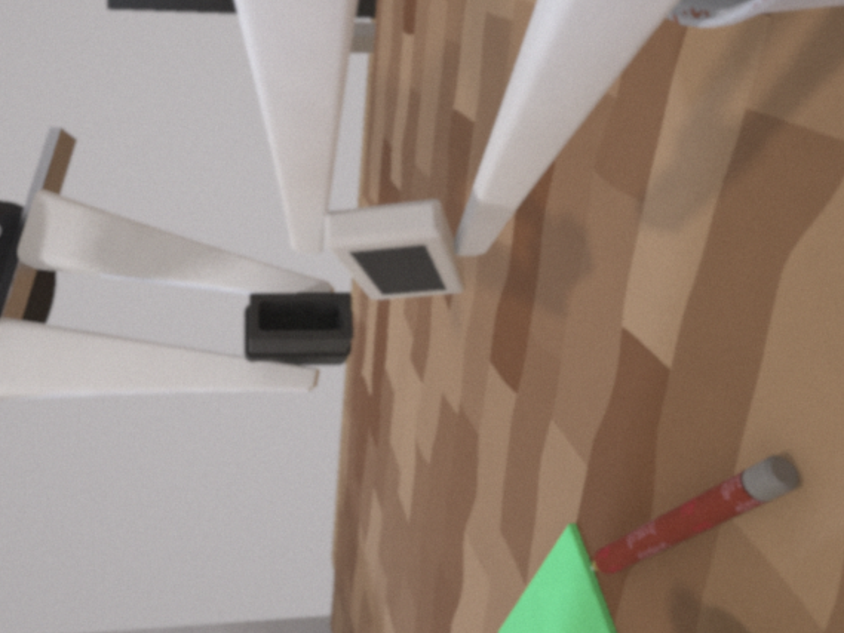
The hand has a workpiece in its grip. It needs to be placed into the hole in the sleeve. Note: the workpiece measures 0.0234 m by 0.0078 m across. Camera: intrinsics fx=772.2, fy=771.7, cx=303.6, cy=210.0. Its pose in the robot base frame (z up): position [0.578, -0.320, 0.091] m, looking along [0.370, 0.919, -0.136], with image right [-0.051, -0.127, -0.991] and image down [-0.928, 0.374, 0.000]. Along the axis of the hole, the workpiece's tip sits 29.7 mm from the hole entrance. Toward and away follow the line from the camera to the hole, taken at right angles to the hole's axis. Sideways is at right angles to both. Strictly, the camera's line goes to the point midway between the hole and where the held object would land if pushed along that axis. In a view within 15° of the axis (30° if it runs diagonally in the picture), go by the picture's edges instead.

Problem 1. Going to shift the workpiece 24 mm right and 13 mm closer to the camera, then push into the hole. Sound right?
Not yet. That move goes the wrong way. Tilt the workpiece's rear end 18° right and 10° farther from the camera, pivoting on its leading end. Move the workpiece 24 mm left and 13 mm closer to the camera. Then slide it straight in.

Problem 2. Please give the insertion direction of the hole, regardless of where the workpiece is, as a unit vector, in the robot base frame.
[0.00, 1.00, -0.06]

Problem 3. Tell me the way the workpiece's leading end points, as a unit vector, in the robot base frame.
[-0.01, 0.91, -0.41]

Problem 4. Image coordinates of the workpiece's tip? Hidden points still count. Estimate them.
(416, 282)

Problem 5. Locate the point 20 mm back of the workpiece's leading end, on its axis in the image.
(402, 258)

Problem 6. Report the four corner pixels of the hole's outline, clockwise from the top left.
(258, 301), (343, 300), (344, 330), (258, 331)

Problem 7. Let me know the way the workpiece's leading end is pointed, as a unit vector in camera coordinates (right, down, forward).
[0.29, 0.35, 0.89]

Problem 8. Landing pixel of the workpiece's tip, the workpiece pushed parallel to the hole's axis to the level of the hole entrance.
(396, 312)

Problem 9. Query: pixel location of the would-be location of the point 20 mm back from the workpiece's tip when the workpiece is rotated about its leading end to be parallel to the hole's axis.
(434, 256)

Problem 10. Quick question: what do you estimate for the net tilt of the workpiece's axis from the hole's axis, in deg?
20
